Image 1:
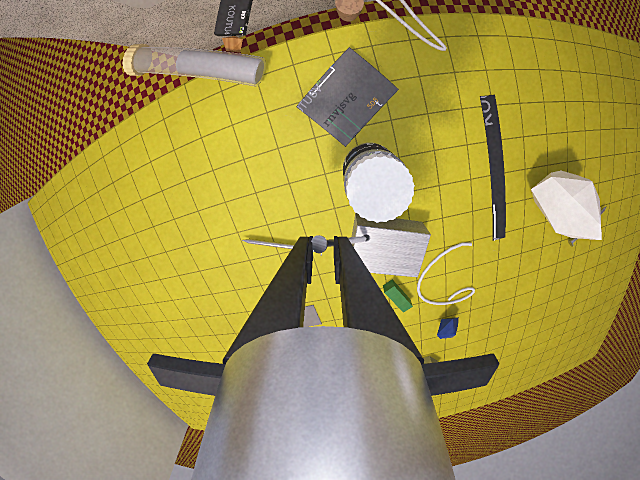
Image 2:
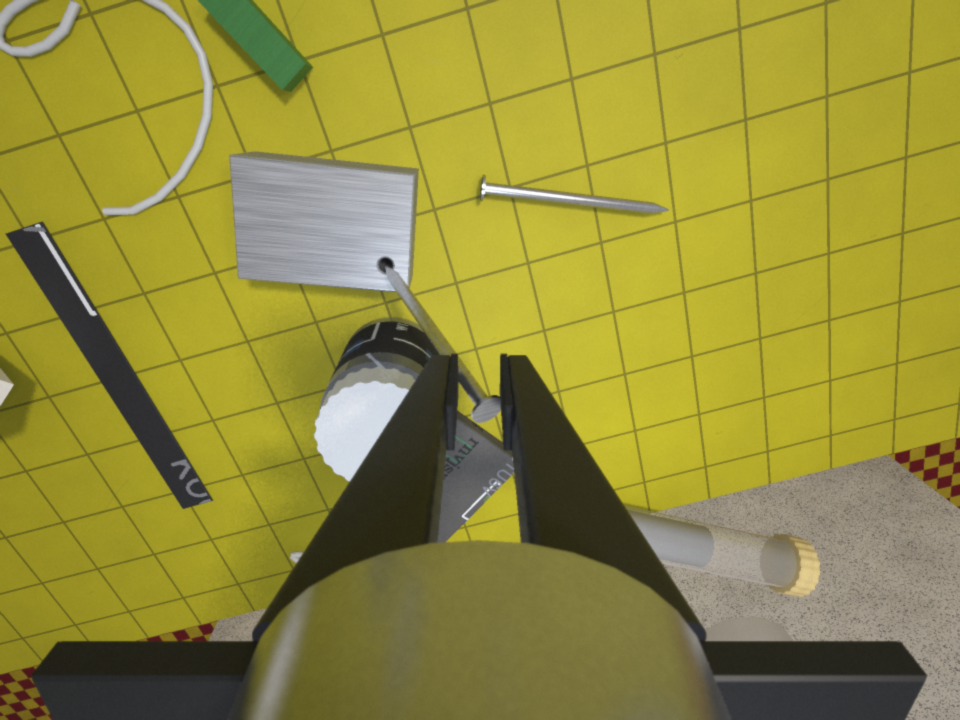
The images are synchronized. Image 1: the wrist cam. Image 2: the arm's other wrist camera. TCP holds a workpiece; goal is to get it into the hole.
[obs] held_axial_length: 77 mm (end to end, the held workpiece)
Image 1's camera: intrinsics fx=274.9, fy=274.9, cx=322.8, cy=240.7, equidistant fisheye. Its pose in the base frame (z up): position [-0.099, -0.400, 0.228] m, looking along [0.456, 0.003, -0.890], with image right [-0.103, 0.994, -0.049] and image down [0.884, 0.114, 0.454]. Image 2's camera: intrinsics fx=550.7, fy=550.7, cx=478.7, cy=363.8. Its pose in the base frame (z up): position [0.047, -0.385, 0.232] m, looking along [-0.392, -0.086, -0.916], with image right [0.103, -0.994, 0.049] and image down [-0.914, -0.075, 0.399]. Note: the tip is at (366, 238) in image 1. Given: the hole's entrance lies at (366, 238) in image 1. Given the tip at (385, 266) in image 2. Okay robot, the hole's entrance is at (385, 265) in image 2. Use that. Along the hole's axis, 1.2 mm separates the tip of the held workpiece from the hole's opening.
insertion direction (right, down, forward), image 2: [-0.05, -0.40, 0.92]
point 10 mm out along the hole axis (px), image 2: (382, 272)
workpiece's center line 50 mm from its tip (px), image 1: (339, 241)
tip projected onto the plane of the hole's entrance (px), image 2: (386, 265)
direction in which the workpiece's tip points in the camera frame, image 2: [-0.48, -0.64, 0.59]
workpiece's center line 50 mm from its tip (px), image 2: (446, 351)
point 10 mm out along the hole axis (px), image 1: (367, 243)
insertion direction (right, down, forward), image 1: [0.05, -0.45, 0.89]

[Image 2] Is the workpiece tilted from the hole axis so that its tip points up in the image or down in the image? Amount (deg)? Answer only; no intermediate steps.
up, 21 degrees
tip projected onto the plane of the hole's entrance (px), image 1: (365, 238)

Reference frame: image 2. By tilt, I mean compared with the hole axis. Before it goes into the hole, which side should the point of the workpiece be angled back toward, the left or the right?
It should be angled back toward the right.

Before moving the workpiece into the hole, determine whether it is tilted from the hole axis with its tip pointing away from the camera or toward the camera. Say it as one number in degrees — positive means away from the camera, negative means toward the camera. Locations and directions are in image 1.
29

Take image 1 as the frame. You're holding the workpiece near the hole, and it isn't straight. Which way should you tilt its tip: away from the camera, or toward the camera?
toward
